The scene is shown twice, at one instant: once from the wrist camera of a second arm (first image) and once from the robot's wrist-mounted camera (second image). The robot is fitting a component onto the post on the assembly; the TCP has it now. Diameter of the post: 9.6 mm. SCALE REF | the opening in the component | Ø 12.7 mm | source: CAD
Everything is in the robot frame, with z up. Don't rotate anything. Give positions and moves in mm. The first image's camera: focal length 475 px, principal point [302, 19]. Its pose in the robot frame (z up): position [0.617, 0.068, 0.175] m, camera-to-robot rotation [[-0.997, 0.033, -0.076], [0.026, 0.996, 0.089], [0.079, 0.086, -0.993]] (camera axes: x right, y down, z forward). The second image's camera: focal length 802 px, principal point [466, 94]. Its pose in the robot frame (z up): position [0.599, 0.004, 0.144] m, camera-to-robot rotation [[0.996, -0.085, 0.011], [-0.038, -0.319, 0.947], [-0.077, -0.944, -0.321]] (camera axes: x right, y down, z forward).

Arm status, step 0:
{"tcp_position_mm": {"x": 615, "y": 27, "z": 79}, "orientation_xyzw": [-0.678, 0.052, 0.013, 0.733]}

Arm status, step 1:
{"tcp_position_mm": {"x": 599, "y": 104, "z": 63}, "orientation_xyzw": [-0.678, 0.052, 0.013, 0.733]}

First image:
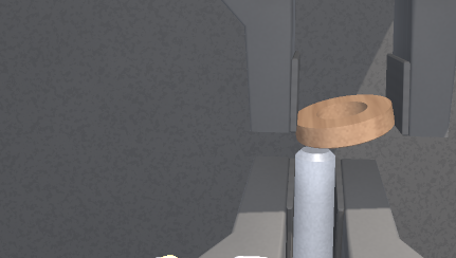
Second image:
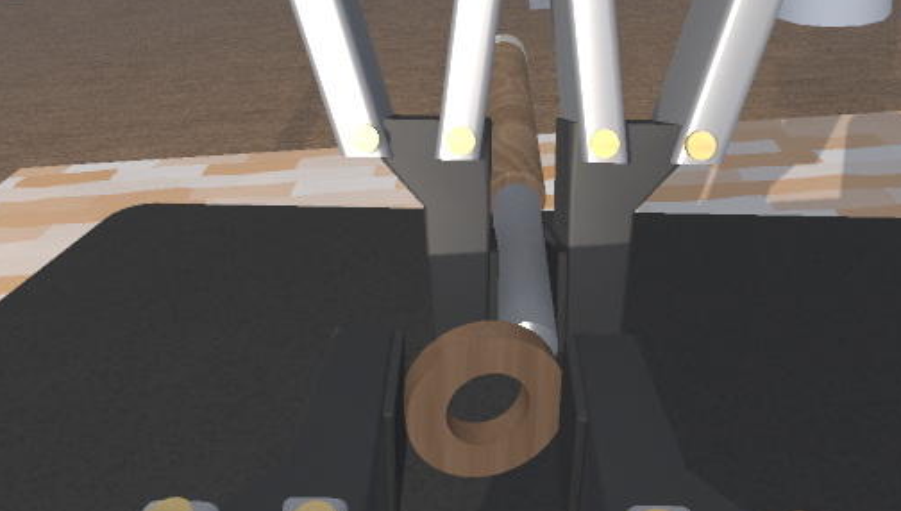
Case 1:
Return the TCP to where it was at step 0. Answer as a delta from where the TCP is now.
{"x": 16, "y": -77, "z": 16}
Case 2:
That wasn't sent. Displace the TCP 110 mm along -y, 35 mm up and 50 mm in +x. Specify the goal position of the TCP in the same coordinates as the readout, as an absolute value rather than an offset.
{"x": 649, "y": -6, "z": 98}
